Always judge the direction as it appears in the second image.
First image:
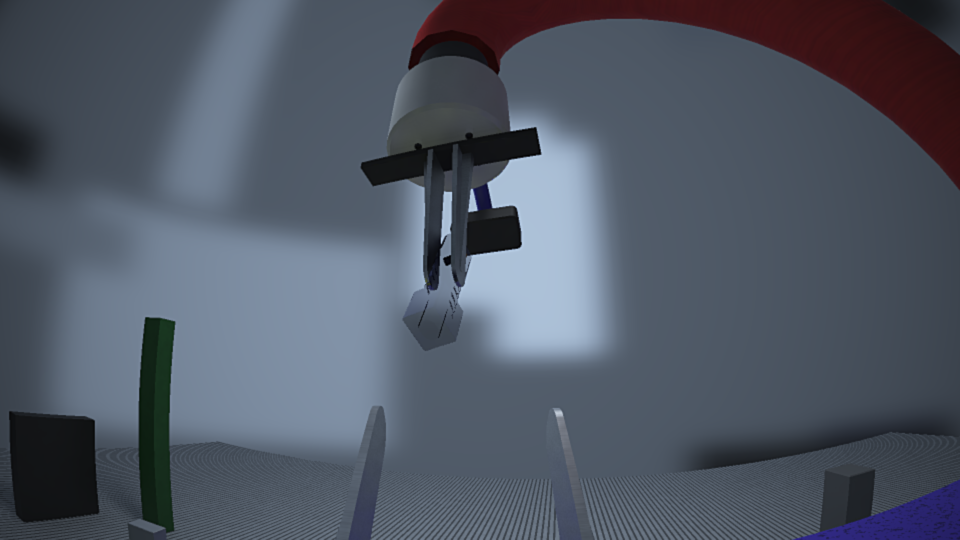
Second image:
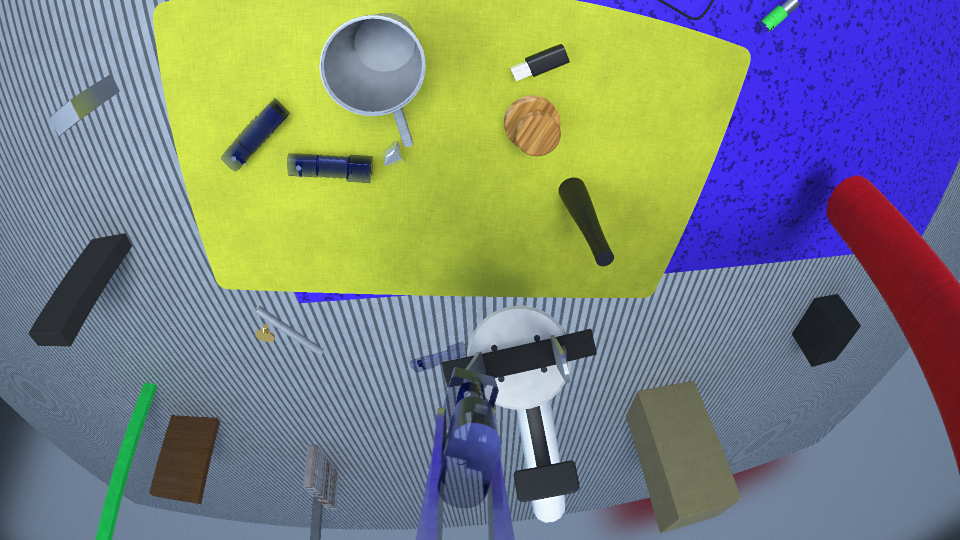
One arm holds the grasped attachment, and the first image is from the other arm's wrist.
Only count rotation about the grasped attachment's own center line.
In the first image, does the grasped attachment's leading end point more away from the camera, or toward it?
Toward
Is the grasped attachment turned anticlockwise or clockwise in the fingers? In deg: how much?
Clockwise, 15 degrees
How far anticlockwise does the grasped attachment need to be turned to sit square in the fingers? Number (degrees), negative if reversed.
15
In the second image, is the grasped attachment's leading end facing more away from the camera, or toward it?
Away
